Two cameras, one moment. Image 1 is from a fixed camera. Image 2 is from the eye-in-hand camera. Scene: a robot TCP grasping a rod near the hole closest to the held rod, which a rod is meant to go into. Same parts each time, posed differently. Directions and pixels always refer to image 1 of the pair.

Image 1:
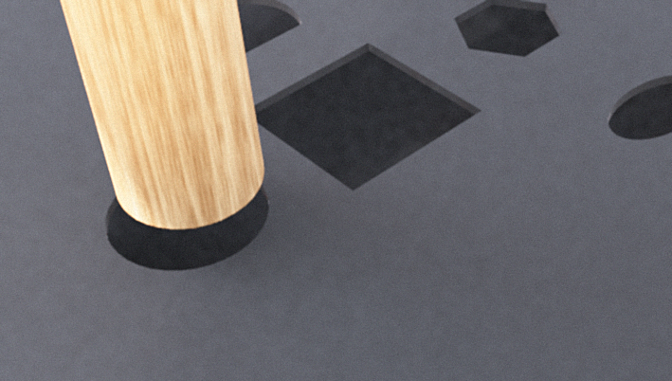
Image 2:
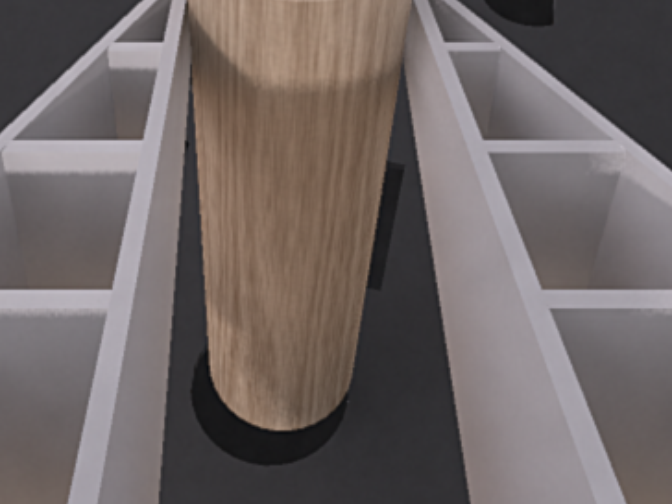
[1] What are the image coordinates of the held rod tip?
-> (192, 185)
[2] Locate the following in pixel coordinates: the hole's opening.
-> (187, 212)
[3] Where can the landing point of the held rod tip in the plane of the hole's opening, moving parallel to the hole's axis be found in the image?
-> (198, 214)
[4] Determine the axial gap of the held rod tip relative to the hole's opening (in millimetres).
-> 7.0

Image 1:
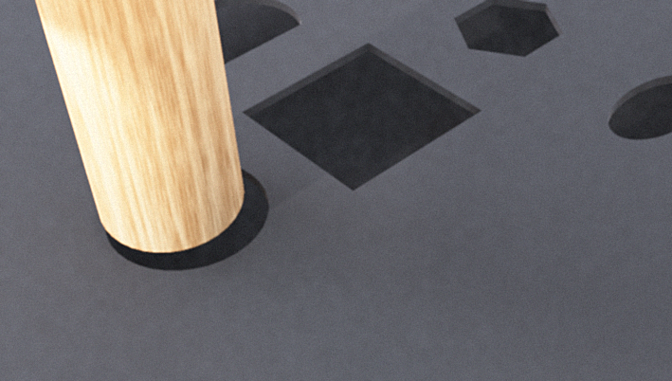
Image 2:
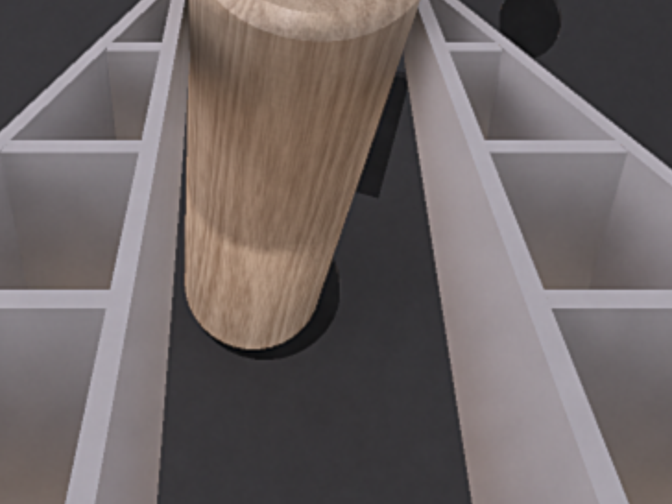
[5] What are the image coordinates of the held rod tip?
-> (173, 205)
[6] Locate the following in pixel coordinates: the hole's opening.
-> (187, 212)
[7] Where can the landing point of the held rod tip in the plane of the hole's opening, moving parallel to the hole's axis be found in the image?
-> (174, 210)
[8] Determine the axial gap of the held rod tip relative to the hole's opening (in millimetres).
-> 1.2

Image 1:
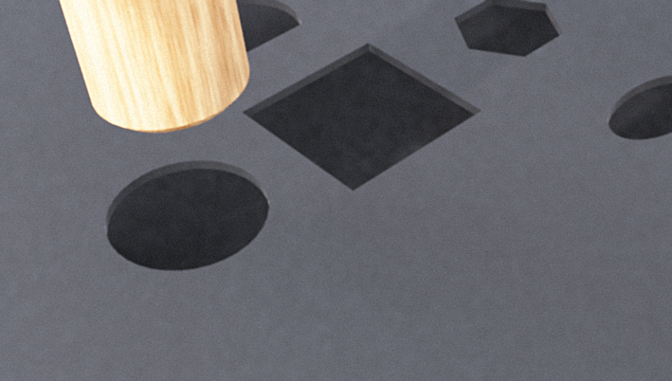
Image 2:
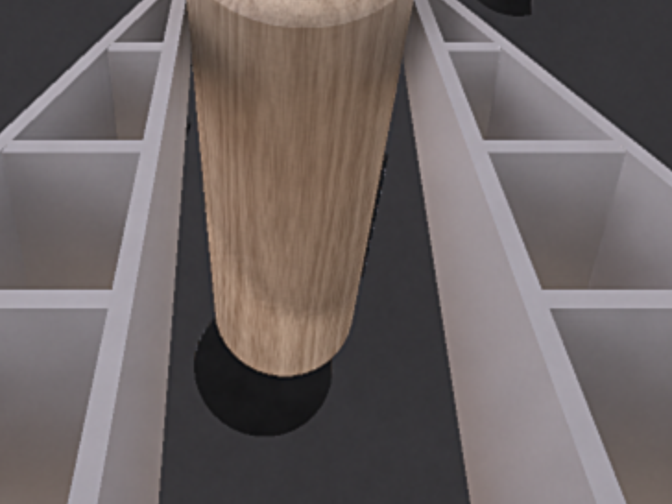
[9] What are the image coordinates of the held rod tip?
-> (173, 92)
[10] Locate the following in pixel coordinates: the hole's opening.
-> (187, 212)
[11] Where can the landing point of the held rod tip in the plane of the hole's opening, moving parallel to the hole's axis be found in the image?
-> (199, 215)
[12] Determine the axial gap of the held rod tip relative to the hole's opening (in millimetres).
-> 27.4
